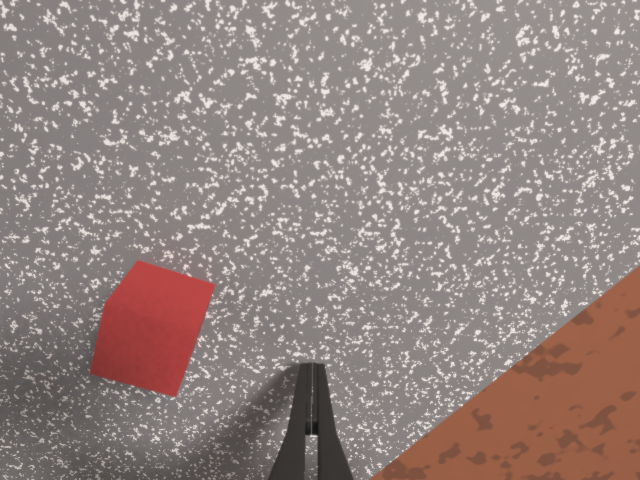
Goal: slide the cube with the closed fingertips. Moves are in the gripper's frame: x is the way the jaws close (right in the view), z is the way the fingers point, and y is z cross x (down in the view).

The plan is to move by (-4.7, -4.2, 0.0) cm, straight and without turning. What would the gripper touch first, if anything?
The cube
